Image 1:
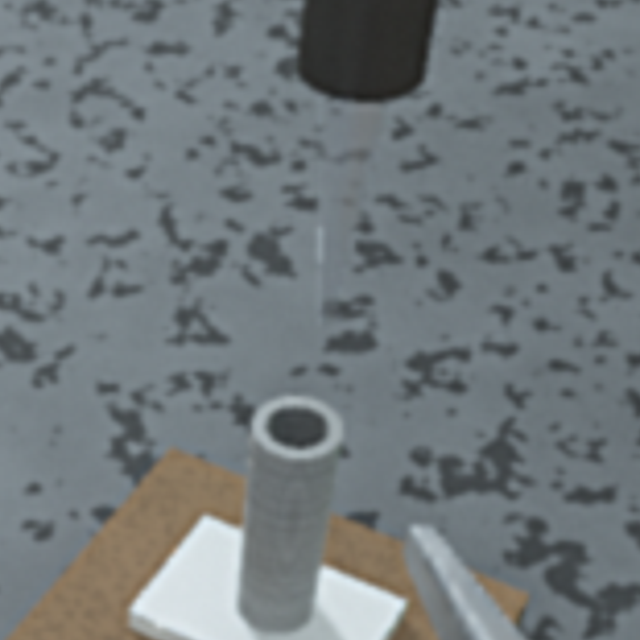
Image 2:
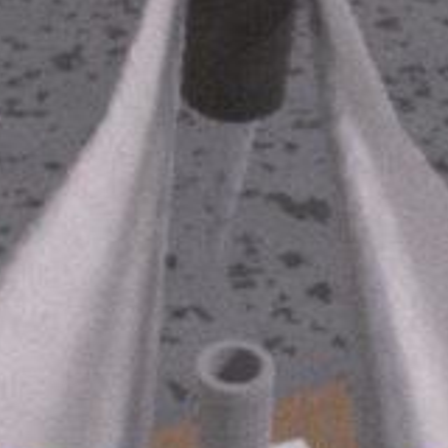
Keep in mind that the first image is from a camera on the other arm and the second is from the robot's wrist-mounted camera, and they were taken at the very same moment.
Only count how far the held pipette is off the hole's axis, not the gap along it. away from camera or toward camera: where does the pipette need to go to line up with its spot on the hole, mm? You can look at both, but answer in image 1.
away from camera, 4.2 mm
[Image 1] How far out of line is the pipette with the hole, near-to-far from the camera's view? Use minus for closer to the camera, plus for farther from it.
-4.2 mm
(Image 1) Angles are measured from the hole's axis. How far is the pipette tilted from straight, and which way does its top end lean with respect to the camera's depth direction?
7 degrees, top end away from the camera
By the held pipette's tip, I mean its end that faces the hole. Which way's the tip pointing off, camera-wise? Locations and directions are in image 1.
Toward the camera.
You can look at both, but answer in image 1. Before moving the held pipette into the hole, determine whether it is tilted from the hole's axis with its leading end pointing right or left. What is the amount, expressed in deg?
0°
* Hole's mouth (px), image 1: [297, 427]
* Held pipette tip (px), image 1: [324, 322]
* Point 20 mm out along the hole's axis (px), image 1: [308, 337]
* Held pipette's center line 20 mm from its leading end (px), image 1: [341, 206]
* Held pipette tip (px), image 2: [214, 260]
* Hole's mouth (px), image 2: [235, 365]
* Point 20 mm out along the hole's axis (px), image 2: [236, 291]
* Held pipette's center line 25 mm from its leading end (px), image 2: [224, 160]
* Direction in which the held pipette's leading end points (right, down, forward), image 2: [-0.08, 0.85, 0.52]
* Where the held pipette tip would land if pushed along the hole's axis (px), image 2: [213, 359]
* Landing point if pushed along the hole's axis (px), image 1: [308, 444]
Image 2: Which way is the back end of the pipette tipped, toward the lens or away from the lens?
Toward the lens
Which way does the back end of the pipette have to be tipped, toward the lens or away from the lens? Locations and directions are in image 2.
Away from the lens
